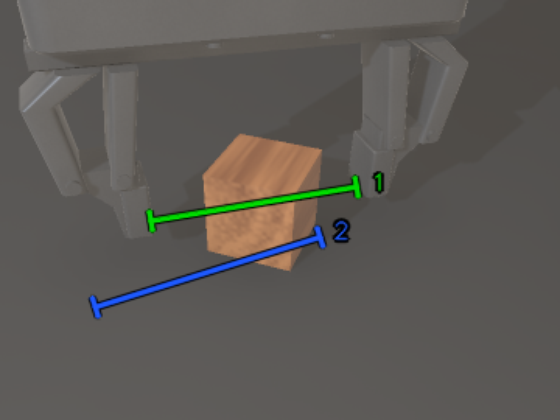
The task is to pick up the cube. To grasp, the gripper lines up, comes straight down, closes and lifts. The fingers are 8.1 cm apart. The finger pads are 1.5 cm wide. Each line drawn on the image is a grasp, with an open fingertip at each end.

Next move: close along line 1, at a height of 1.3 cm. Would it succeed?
Yes.
